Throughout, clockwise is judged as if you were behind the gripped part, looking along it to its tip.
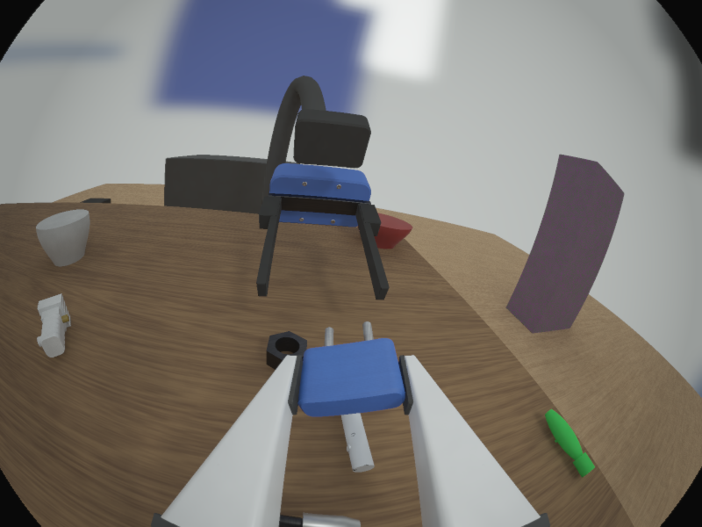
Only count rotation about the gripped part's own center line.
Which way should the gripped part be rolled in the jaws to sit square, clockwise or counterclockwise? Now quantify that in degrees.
Clockwise, 10°

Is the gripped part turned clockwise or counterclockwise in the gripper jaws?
Counterclockwise
